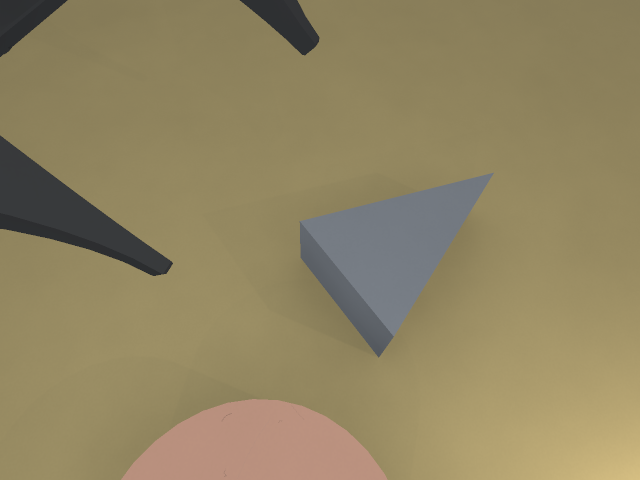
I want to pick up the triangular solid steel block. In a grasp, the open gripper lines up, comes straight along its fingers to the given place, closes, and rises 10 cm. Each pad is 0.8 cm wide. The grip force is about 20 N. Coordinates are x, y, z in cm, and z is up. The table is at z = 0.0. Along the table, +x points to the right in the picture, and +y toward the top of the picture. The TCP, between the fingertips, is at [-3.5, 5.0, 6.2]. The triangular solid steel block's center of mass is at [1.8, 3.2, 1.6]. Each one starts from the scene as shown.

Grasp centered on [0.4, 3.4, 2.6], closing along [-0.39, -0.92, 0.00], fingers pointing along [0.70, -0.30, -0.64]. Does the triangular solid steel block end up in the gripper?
No.

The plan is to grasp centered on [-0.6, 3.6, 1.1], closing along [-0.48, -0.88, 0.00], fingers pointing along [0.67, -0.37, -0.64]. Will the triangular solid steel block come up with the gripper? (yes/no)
no

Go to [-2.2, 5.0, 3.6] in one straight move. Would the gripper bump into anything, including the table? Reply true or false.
false
